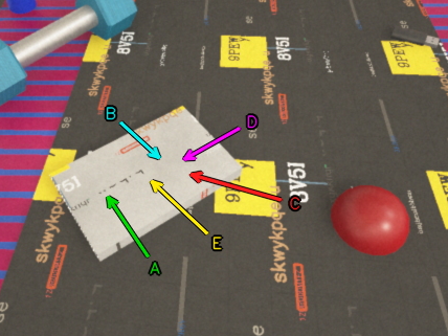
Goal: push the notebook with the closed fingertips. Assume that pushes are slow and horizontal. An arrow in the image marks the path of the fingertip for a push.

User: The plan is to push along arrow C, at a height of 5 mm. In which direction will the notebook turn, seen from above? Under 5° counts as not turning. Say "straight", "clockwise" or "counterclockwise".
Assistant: counterclockwise
